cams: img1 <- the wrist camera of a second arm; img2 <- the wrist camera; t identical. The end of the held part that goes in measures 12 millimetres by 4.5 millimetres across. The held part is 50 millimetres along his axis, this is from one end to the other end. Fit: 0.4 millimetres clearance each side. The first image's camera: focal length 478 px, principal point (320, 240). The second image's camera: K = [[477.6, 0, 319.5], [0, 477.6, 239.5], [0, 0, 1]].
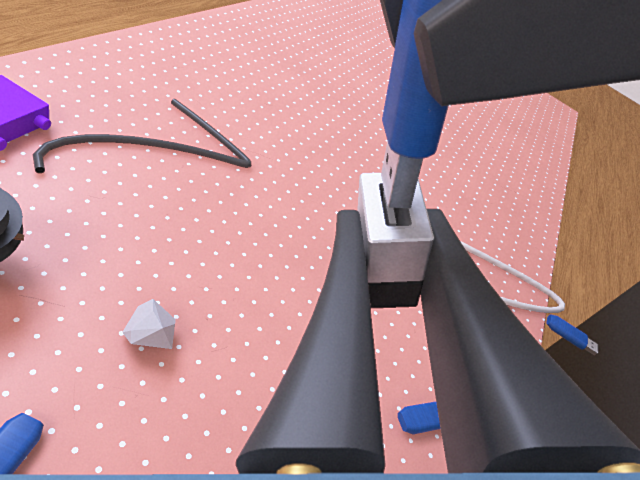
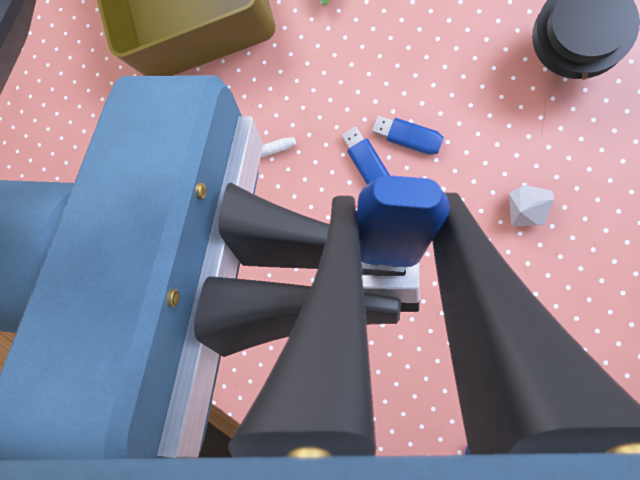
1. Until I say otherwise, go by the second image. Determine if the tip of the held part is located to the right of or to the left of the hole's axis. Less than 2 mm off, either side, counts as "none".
none
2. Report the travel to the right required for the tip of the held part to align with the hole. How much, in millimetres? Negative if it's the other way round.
-0.2
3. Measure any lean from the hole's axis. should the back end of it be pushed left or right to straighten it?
left
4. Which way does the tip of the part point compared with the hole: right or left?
Left
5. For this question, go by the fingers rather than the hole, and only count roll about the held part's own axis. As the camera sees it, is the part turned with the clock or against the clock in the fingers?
with
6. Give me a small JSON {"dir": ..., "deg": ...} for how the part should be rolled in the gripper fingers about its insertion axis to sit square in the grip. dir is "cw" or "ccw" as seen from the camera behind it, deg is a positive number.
{"dir": "ccw", "deg": 7}
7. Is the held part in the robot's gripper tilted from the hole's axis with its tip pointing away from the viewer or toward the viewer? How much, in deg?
Away, 8°
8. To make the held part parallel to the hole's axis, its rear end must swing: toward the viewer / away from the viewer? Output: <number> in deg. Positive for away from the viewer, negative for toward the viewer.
+8
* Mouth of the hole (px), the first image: (394, 203)
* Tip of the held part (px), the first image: (395, 191)
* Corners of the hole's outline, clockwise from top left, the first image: (378, 183), (402, 182), (412, 225), (385, 226)
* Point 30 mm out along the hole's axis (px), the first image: (413, 65)
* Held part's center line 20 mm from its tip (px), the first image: (416, 94)
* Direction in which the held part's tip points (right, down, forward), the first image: [-0.09, 0.78, 0.62]
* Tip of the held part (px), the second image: (383, 262)
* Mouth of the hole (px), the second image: (383, 267)
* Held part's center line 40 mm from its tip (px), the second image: (401, 210)
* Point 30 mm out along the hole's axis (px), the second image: (374, 219)
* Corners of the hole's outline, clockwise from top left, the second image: (361, 258), (405, 259), (405, 276), (360, 275)
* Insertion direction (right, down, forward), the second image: [0.19, 0.42, 0.89]
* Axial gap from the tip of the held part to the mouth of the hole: 3.1 mm
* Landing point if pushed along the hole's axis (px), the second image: (384, 266)
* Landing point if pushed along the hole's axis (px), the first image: (393, 202)
